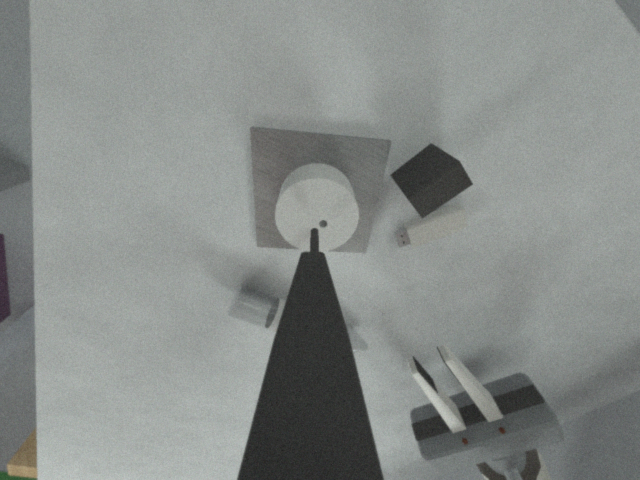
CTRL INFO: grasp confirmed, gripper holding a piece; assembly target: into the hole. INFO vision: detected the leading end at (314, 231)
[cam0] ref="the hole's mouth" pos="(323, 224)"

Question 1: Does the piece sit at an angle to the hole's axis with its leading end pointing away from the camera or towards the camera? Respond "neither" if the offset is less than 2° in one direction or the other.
neither
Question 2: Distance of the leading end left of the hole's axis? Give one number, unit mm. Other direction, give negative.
5.4
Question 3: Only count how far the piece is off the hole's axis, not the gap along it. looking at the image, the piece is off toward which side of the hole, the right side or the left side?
the left side
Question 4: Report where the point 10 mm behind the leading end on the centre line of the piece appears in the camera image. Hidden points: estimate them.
(314, 240)
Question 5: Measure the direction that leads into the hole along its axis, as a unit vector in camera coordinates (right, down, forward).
[-0.04, -0.55, 0.83]
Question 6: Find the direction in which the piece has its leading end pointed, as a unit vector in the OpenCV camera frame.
[-0.04, -0.55, 0.83]
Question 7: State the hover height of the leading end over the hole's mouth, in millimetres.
7.7
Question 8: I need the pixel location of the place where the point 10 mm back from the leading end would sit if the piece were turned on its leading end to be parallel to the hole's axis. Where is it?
(314, 240)
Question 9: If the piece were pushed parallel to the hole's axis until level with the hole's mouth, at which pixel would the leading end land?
(314, 224)
